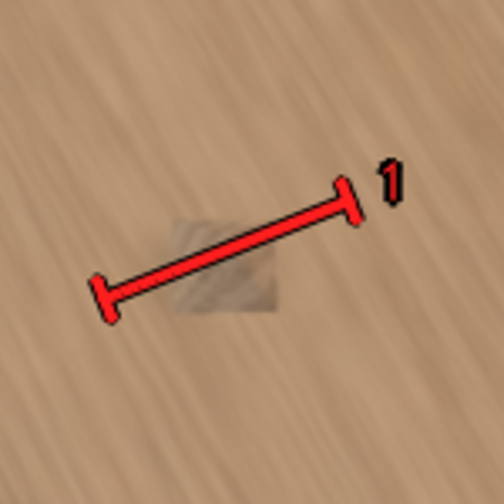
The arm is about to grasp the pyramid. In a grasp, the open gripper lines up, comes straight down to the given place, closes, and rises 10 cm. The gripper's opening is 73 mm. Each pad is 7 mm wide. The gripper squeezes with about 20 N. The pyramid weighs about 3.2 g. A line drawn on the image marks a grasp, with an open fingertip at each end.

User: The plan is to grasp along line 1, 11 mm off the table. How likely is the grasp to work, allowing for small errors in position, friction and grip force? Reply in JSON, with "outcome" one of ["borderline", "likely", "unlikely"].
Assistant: {"outcome": "unlikely"}
